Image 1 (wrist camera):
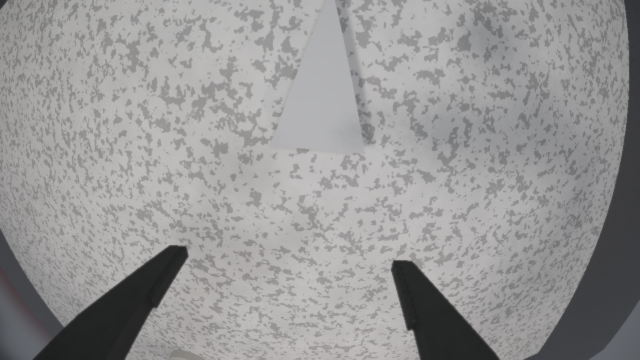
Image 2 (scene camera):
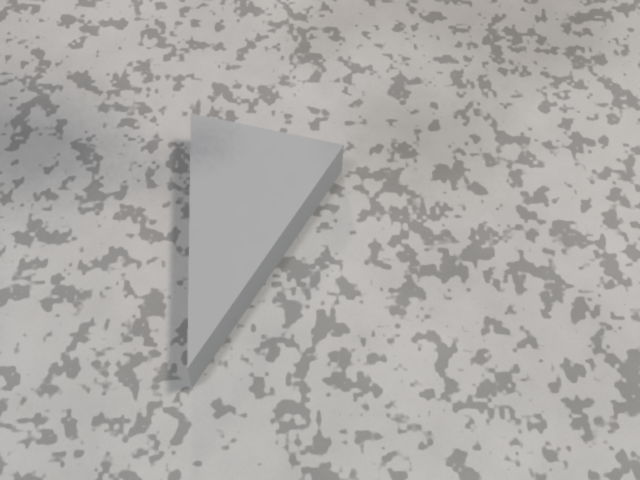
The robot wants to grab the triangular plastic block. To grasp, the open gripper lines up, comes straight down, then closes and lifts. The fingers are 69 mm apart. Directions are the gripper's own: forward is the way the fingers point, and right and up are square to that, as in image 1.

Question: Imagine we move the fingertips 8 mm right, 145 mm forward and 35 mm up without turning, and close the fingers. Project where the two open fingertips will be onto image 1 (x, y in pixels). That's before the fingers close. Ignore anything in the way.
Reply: [278, 96] and [366, 100]

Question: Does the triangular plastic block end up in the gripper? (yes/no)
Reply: yes
